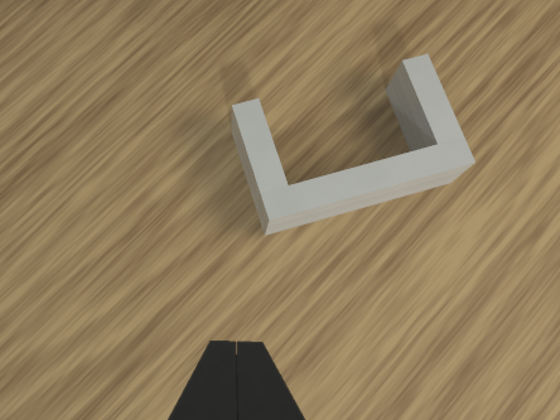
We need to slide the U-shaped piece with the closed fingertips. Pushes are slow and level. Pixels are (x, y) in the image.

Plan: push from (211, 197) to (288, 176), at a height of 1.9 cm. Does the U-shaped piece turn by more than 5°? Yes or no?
No
